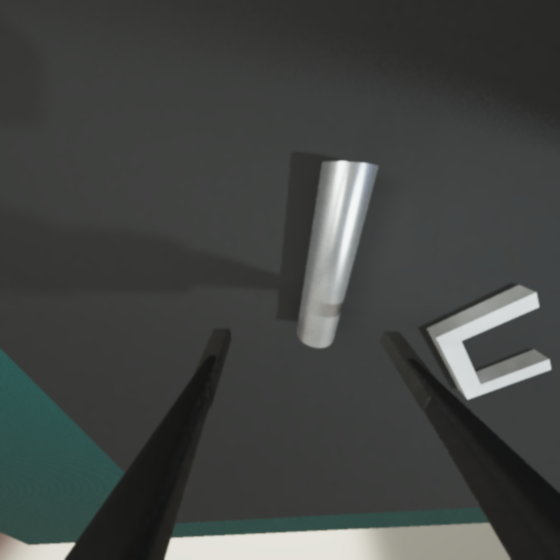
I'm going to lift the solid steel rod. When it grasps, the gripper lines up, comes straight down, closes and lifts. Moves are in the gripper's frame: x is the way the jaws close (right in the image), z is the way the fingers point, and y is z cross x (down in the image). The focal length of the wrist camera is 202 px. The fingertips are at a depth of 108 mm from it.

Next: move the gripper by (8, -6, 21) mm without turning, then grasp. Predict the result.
It slips out of the fingers as they lift.
